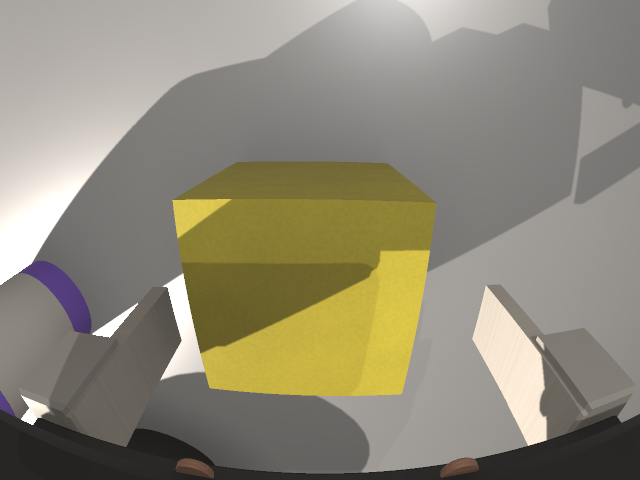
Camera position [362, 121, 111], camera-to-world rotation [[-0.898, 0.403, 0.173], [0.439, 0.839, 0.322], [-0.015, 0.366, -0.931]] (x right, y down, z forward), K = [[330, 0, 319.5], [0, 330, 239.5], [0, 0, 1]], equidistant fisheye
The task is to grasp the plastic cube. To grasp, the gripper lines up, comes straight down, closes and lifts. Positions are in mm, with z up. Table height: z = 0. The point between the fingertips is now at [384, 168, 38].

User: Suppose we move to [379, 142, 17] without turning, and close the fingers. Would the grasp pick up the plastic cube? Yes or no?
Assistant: Yes

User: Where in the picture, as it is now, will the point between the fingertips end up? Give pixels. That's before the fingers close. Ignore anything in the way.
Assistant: [304, 204]

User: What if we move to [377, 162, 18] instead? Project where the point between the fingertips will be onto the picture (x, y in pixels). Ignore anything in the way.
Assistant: [341, 259]

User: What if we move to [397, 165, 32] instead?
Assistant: [281, 313]

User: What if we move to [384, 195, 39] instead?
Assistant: [364, 384]
